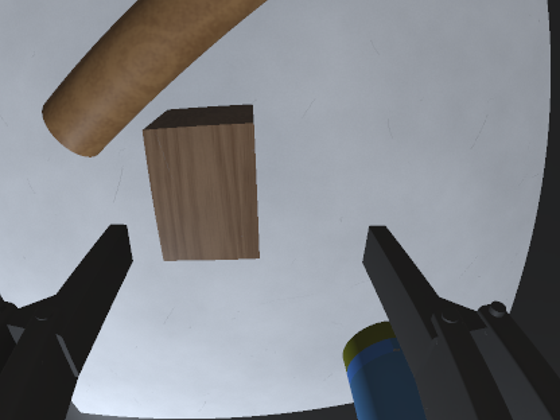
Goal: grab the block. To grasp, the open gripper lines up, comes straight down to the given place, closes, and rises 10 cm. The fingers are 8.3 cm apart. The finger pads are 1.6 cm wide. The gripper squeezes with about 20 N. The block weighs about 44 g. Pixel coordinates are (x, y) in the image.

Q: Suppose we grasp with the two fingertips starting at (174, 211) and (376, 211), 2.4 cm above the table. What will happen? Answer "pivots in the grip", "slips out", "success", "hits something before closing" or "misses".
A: hits something before closing
